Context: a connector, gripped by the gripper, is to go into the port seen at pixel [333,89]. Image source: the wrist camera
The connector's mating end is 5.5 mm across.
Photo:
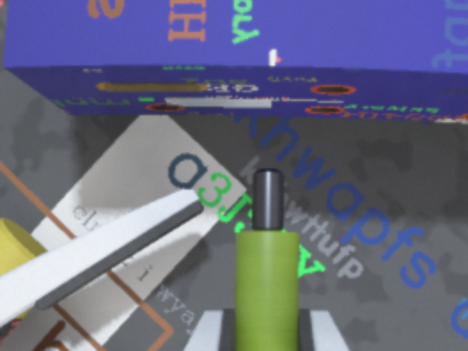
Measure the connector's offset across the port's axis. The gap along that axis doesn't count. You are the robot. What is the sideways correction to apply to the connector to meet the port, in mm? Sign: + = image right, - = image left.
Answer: +10.9 mm
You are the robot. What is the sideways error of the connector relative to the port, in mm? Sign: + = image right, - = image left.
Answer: -10.9 mm
